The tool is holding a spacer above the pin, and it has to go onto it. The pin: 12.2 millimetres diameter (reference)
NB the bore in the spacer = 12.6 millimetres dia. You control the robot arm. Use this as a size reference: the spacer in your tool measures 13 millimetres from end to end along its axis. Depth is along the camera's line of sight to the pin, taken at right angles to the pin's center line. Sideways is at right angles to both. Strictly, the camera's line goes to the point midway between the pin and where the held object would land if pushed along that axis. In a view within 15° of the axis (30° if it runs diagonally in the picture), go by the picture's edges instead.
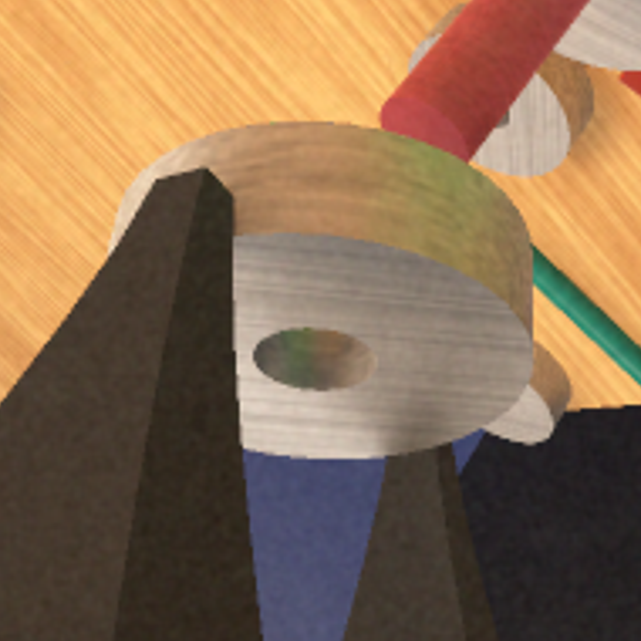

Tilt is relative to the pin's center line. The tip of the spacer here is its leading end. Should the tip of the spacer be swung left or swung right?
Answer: It should be swung right.
